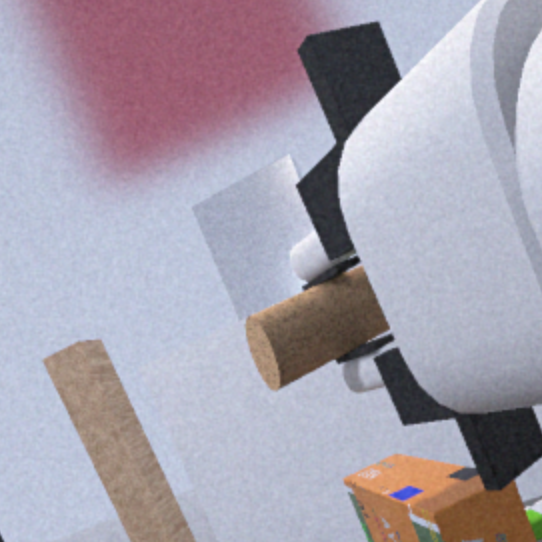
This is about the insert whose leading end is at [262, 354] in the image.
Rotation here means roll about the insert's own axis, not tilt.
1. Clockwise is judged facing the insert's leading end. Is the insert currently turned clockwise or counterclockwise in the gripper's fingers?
Clockwise

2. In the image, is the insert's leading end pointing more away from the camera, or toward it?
Toward
